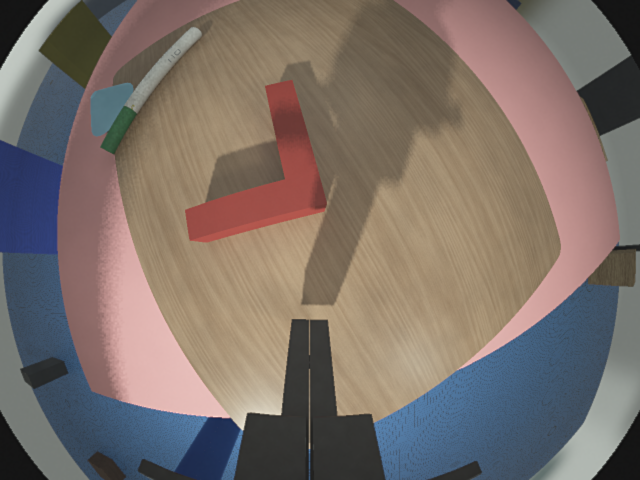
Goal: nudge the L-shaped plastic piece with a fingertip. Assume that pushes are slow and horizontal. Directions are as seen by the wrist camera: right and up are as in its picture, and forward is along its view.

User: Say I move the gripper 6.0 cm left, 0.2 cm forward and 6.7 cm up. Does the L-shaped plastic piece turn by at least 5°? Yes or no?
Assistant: Yes

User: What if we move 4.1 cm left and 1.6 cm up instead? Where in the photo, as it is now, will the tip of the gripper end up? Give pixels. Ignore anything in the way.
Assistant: (234, 296)

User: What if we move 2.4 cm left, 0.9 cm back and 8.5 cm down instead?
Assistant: (275, 439)

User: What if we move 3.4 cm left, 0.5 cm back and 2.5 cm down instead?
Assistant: (249, 366)

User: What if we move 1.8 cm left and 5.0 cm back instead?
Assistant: (251, 377)
